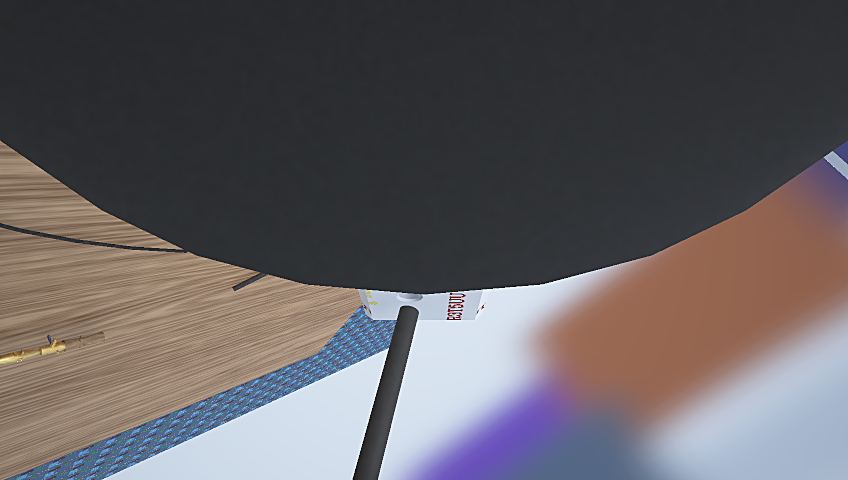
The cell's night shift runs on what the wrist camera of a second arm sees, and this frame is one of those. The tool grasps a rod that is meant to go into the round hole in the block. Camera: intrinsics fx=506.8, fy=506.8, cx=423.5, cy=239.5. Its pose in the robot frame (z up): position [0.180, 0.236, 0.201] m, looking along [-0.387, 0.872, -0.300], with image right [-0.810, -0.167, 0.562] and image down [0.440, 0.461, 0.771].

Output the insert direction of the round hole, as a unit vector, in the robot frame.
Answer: [-0.57, 0.00, -0.82]
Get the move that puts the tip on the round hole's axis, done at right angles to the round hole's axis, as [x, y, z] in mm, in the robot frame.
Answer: [0.0, 0.0, 0.0]
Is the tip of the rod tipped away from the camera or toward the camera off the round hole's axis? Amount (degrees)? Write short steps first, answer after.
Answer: If it were straight, the rod would be seen about 70° from end-on
It's seen about 59° from end-on
Its tail end leans 70 - 59 = 11° toward the camera, so its tip points away from the camera
So: Away, 11 deg
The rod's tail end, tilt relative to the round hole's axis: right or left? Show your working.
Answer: Tip at (409, 311)
30 mm back along its center line: (376, 438)
If it were straight, that would be at (407, 448)
The difference has a component of 30.8 px left
At about 4.94 px/mm, that's 30.8 / 4.94 = 6.2 mm
Its tail end leans asin(6.2 / 30) = 12° that way, so its tip points right
So: Left
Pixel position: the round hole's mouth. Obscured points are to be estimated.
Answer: (409, 297)
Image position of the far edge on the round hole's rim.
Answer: (409, 301)
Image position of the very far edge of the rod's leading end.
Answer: (408, 316)
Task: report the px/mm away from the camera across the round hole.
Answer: 1.5
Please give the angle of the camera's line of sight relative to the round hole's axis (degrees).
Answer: 69 deg
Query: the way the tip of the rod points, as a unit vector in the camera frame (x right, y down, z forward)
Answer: [0.20, -0.75, 0.63]
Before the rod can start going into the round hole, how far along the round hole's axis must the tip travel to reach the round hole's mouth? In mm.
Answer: 3.5 mm
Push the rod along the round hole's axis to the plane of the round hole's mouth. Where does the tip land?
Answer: (409, 297)
